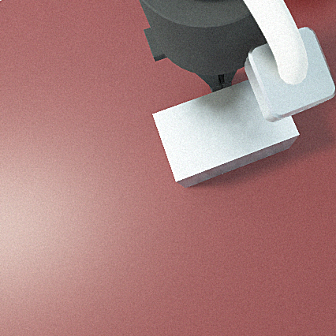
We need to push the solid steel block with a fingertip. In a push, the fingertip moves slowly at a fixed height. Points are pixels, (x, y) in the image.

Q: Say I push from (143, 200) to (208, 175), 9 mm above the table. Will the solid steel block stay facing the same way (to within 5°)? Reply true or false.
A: false
